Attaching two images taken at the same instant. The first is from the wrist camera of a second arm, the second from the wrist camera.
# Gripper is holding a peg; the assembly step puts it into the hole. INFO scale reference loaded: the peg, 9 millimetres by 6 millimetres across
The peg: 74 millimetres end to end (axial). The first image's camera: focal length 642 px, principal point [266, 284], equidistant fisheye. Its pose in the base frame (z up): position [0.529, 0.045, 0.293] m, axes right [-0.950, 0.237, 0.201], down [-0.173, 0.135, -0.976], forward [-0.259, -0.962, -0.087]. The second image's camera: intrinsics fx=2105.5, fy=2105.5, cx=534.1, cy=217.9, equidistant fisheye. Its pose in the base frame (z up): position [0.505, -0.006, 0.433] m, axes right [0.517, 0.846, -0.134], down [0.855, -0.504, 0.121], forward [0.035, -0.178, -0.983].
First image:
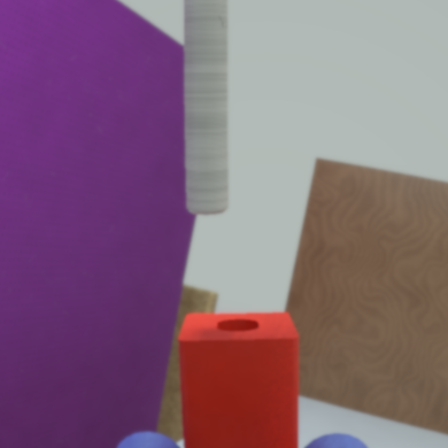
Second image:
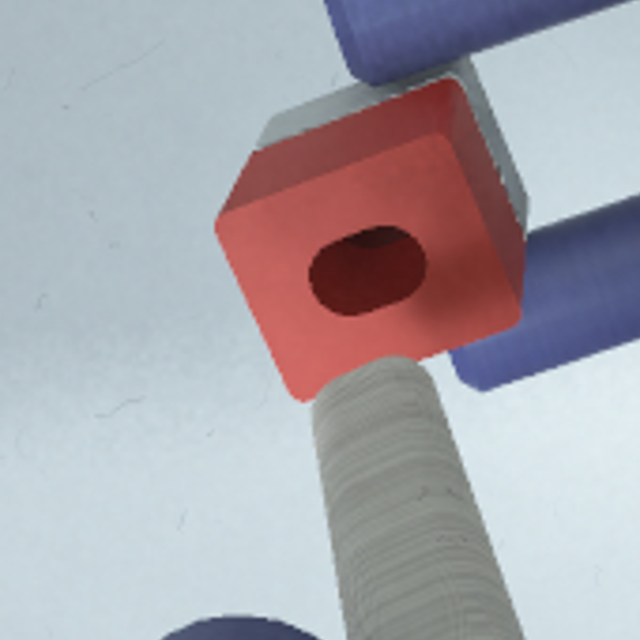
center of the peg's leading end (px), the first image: [207, 209]
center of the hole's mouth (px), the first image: [237, 324]
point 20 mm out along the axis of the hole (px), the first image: [235, 190]
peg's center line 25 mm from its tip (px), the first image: [205, 36]
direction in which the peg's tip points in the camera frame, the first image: [0.00, 0.95, 0.32]
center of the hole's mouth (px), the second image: [367, 271]
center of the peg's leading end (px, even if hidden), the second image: [373, 403]
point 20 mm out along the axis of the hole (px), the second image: [340, 369]
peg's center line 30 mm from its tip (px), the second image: [416, 573]
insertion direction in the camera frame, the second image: [0.02, -0.31, 0.95]
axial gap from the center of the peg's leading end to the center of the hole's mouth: 17 mm
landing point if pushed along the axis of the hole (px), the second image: [393, 316]
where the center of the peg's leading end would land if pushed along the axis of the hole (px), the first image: [210, 326]

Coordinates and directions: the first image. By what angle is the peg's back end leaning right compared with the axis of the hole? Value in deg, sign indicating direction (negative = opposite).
0

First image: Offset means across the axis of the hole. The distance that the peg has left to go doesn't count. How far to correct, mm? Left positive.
-4 mm

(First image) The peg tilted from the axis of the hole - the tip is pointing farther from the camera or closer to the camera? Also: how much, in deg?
farther, 11°

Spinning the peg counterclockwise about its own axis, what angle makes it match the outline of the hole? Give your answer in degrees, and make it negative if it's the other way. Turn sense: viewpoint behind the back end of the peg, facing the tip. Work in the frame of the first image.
-2
